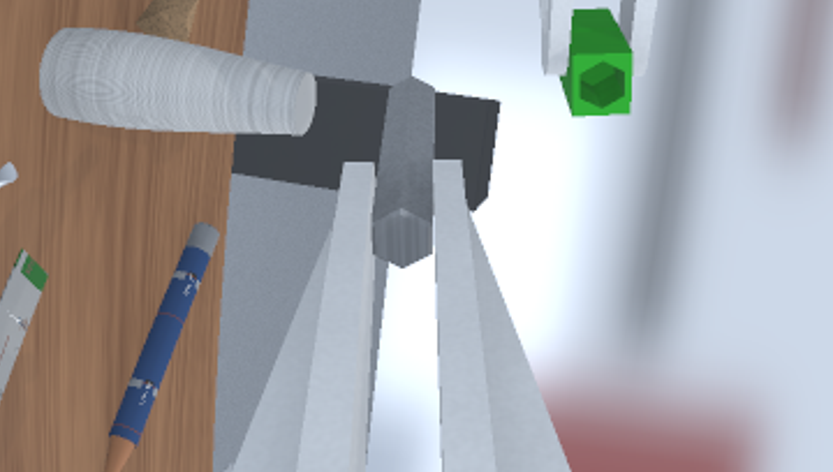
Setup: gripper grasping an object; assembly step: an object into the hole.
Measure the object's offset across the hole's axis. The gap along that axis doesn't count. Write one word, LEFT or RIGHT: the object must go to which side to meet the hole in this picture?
RIGHT
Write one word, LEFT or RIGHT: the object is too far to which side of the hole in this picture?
LEFT
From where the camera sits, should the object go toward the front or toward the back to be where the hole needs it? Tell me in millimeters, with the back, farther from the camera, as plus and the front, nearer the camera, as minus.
+8.3 mm
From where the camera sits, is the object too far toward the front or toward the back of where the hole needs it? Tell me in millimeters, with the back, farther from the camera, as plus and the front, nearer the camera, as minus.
-8.3 mm
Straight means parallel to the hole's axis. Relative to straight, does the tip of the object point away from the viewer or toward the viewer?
away
